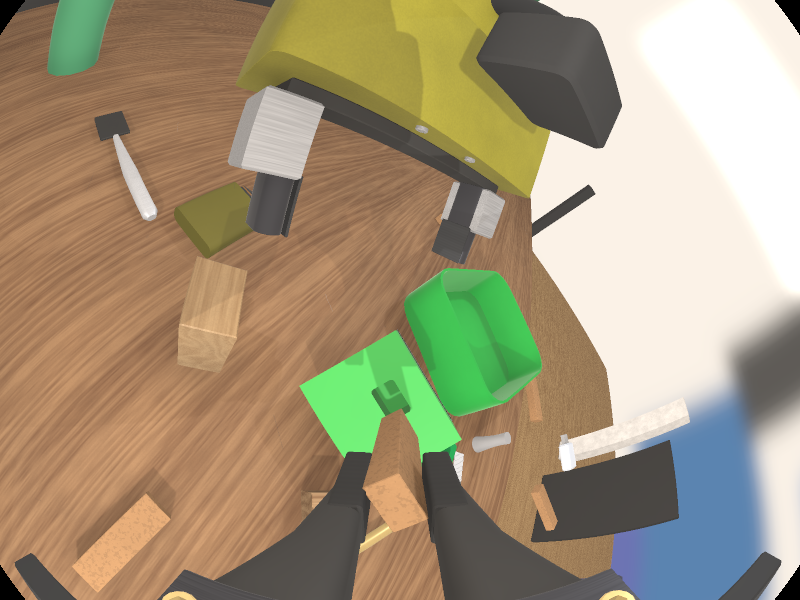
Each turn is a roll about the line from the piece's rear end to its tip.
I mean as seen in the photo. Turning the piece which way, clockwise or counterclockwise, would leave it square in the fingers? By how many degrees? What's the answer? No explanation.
Clockwise, 28°
